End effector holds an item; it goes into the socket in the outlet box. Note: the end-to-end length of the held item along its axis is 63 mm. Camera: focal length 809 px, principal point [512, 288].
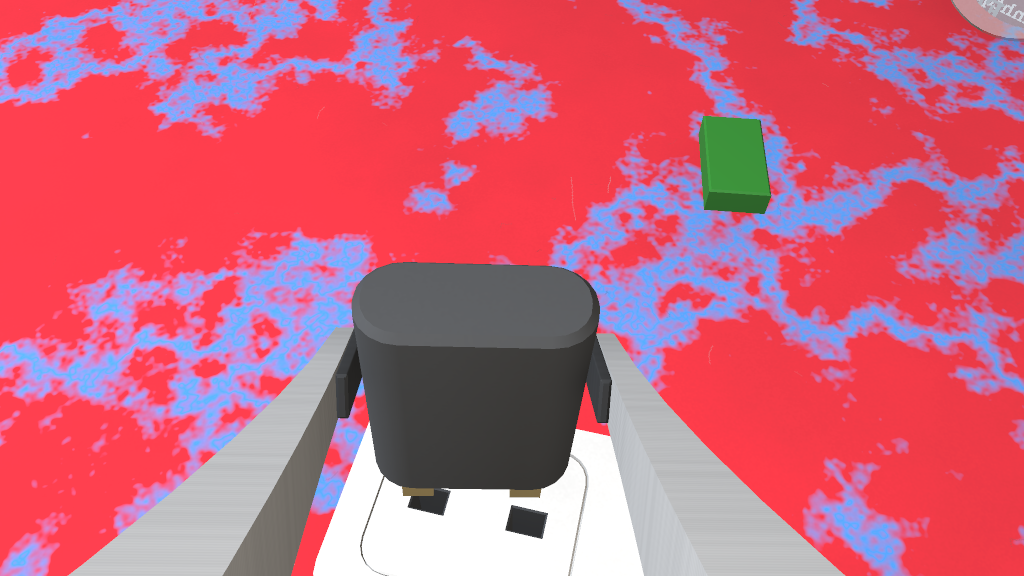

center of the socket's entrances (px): [477, 510]
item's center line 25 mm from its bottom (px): [473, 427]
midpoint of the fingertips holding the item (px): [475, 346]
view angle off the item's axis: 26.0°
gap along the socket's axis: 10 mm
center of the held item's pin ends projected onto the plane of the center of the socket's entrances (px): [473, 507]
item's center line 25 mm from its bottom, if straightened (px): [467, 433]
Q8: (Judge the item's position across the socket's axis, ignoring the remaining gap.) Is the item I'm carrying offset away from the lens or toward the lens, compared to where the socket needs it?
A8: It's offset away from the lens.
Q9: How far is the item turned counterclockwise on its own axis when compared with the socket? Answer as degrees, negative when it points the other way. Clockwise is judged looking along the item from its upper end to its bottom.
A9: 13.7
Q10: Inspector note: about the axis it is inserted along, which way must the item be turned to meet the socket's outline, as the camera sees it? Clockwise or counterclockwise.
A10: clockwise
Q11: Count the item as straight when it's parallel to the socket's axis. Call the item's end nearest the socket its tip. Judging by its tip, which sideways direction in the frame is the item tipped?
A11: Left
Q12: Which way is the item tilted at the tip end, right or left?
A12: Left
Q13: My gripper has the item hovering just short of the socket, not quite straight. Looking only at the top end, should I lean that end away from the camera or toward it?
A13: Toward the camera.
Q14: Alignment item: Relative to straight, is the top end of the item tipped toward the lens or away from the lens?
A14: The top end is tipped 2.5° away from the lens.
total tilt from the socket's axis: 3.6°
